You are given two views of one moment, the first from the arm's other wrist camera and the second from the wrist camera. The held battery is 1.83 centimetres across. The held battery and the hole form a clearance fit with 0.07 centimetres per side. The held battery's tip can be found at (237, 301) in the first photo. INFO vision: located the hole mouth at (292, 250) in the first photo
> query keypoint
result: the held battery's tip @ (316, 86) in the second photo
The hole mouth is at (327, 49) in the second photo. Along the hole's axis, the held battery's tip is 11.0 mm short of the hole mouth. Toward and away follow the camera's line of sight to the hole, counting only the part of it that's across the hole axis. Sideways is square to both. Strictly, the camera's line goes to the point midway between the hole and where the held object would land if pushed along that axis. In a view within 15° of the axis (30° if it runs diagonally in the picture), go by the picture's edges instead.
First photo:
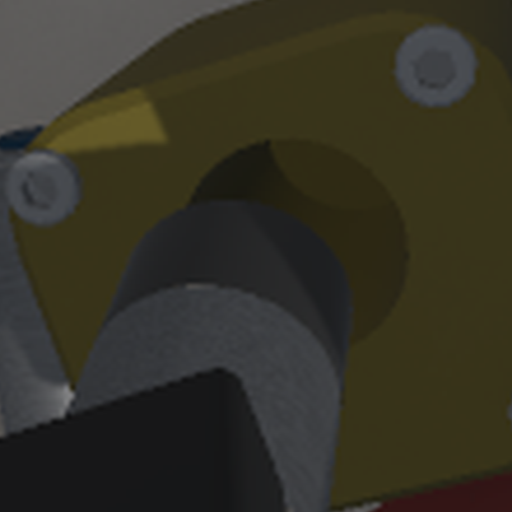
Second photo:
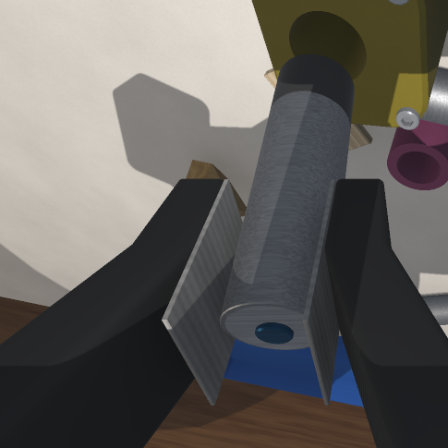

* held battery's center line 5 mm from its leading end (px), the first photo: (228, 334)
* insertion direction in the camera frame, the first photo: [0.19, -0.24, 0.95]
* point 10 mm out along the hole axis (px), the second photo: (316, 73)
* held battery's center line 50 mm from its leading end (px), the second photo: (287, 257)
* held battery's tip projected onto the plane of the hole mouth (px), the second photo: (329, 59)
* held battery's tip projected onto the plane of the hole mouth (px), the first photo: (260, 257)

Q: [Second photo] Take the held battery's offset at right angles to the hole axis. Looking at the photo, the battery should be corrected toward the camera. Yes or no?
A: Yes

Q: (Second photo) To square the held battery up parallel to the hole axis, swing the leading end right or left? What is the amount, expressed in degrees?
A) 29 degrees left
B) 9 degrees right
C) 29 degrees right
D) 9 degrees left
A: B

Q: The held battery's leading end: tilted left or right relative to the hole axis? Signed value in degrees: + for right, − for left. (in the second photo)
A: -9

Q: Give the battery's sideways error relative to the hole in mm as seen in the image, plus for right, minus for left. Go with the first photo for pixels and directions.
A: -2.2 mm

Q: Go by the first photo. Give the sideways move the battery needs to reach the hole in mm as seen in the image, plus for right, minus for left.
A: +2.2 mm
